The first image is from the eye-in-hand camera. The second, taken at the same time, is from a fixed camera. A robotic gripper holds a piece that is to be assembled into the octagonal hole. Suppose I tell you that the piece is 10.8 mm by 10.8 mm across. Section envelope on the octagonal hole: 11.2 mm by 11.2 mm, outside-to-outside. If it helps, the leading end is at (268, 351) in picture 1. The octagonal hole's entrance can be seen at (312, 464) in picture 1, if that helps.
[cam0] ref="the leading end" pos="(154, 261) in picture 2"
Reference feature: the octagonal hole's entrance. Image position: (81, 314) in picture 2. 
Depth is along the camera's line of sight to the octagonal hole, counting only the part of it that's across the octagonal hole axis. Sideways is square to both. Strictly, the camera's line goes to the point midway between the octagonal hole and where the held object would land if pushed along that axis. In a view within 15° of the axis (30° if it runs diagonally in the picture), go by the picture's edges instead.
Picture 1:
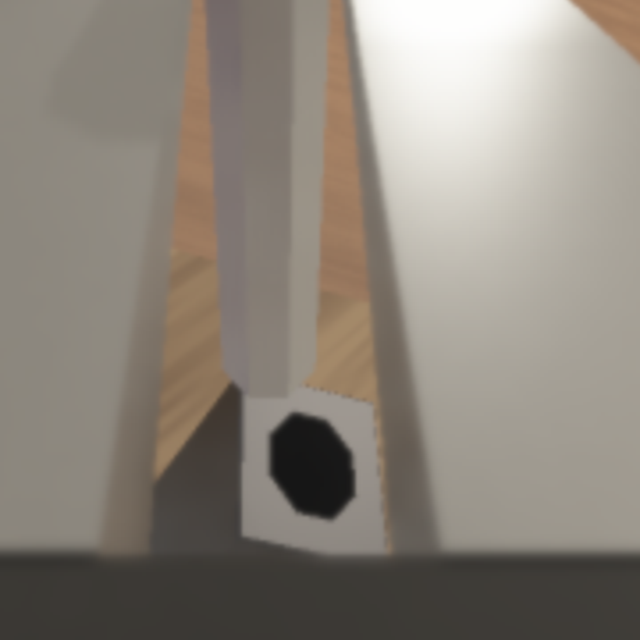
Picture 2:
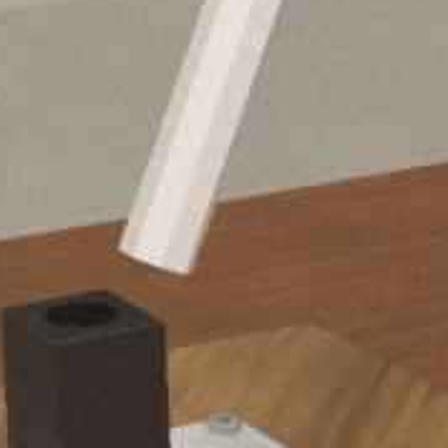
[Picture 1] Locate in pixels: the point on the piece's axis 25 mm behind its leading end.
(268, 211)
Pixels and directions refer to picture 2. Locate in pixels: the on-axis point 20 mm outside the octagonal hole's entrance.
(75, 191)
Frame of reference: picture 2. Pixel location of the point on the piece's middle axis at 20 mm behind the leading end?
(197, 138)
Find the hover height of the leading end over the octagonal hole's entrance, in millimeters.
8.8
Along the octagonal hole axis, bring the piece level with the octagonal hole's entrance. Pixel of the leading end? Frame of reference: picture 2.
(157, 315)
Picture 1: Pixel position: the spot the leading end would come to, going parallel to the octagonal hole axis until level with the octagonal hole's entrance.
(239, 389)
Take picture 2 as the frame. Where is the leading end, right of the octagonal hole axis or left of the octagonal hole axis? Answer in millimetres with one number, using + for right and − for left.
11.5
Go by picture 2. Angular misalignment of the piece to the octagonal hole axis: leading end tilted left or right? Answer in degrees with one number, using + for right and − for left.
-21.2
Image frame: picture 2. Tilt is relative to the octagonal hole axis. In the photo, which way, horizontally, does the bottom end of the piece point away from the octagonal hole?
Left
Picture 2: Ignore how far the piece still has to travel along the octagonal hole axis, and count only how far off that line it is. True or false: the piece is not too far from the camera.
True
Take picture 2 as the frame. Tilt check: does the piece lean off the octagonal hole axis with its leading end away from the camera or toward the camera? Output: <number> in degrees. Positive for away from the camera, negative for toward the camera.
-11.6
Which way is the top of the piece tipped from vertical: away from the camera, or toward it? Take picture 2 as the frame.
away
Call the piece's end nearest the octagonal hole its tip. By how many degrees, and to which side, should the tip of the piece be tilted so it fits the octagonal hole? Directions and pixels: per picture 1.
18.7° to the left
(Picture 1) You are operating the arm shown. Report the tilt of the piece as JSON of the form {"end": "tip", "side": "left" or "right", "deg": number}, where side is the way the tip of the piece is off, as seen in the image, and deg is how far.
{"end": "tip", "side": "right", "deg": 18.7}
